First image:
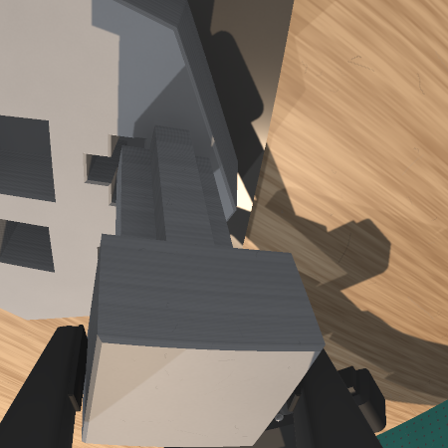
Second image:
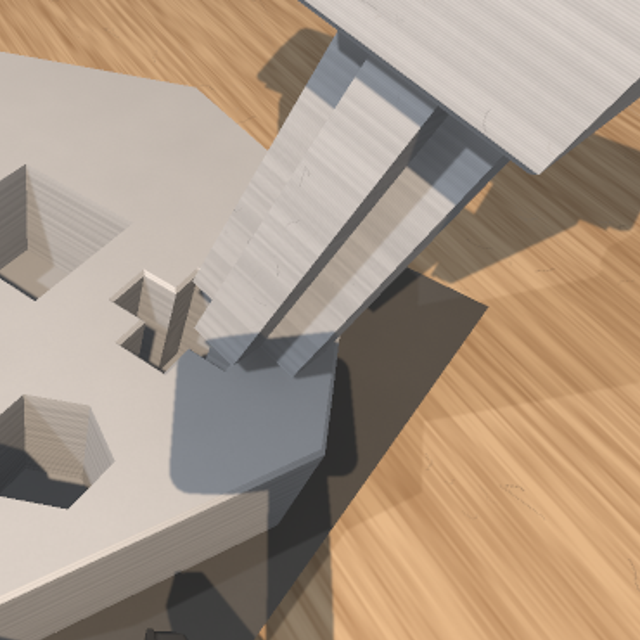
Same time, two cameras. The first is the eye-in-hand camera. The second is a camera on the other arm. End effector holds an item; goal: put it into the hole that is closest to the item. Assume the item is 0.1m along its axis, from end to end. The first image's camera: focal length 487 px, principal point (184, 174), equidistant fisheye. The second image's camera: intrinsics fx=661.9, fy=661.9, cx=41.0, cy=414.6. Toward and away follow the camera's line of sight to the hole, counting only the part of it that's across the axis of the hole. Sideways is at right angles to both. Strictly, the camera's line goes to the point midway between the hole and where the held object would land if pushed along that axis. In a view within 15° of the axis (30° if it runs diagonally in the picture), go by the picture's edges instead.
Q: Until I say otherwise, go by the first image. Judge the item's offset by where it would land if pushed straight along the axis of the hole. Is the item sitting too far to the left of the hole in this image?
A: No
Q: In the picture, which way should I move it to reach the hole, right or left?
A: left
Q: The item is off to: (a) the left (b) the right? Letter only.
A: b
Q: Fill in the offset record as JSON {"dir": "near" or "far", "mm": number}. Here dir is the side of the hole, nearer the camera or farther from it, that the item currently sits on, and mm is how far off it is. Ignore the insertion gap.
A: {"dir": "near", "mm": 12}
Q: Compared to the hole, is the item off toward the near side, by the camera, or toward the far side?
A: Toward the near side, 12 mm.
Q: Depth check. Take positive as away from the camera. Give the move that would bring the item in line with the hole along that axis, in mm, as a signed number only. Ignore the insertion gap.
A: +12
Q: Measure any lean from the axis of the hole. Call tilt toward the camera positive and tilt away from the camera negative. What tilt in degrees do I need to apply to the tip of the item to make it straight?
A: +5.7°
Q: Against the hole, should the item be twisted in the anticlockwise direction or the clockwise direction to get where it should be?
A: anticlockwise
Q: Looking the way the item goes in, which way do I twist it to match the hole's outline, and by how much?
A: Counterclockwise, 7.7°
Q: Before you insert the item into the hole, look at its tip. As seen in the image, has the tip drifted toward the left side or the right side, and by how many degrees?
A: The left side, 10.4 degrees
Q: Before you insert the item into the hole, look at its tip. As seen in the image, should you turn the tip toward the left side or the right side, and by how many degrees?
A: The right side, 10.4 degrees
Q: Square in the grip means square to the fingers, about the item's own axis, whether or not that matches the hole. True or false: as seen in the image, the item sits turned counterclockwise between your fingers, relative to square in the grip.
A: False
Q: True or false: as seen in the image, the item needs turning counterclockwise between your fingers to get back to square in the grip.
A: True
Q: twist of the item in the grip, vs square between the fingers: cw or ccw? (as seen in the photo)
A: cw
